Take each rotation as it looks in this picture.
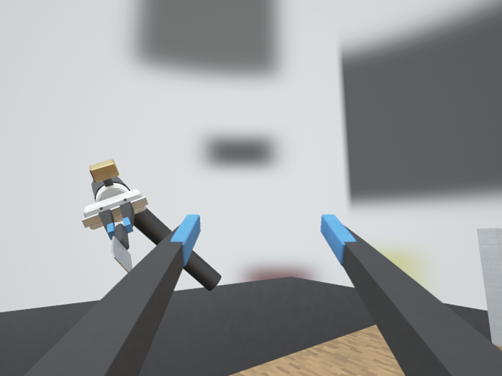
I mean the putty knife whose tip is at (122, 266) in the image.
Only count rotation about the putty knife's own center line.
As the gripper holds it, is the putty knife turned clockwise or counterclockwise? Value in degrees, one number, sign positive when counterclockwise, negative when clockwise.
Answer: 16
